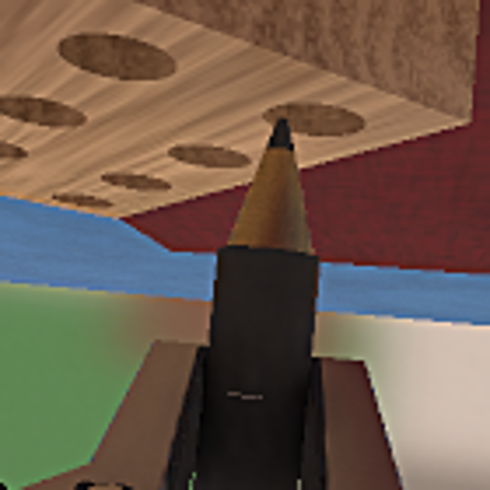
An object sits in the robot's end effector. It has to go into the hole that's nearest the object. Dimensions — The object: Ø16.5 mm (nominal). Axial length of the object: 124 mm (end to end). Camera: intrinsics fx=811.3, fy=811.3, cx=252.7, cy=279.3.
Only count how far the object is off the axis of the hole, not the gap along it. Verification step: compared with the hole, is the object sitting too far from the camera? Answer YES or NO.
NO
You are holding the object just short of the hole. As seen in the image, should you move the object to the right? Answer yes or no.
Yes
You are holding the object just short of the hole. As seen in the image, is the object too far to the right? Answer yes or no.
No
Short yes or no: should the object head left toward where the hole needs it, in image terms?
No
